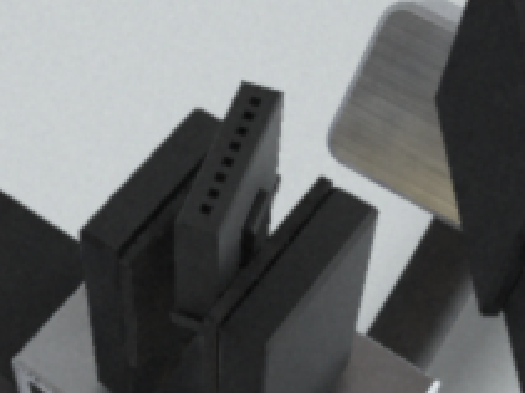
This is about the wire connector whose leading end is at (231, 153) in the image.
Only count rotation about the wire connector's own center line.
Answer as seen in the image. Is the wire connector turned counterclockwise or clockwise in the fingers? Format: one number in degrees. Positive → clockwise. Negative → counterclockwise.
-15
